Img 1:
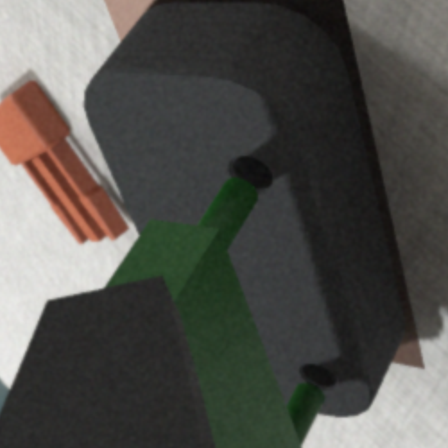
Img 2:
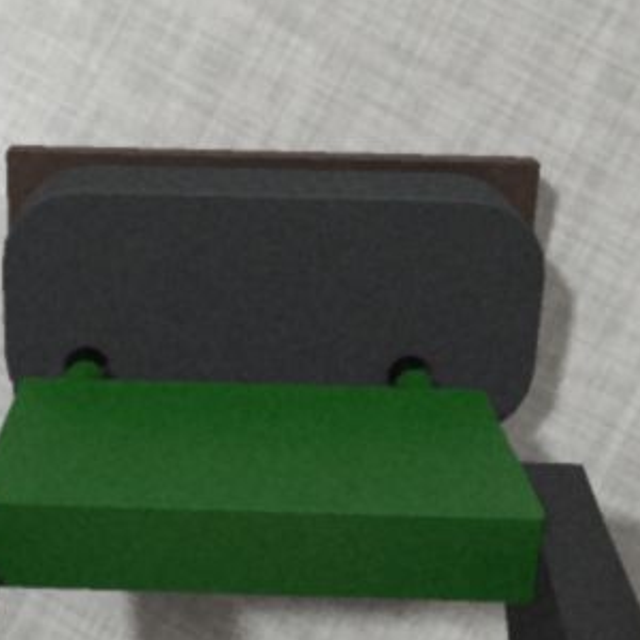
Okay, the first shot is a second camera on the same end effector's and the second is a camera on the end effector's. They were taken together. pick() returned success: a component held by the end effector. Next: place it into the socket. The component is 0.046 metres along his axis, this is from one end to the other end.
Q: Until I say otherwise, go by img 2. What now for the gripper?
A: It's lined up and straight, so guide it straight in.
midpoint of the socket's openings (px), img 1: (288, 285)
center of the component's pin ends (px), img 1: (280, 299)
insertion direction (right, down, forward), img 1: [0.47, -0.73, 0.50]
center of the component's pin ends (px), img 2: (248, 381)
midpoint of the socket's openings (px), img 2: (248, 373)
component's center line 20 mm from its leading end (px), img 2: (251, 443)
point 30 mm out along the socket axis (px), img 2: (252, 469)
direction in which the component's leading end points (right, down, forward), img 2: [0.03, -0.31, 0.95]
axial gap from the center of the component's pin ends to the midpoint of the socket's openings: 0.003 m
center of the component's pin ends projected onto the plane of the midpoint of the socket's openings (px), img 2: (248, 373)
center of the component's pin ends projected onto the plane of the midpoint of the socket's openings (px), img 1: (288, 285)

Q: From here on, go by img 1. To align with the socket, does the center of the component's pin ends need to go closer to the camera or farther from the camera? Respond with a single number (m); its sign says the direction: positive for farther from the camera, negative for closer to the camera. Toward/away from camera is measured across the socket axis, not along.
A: 0.000
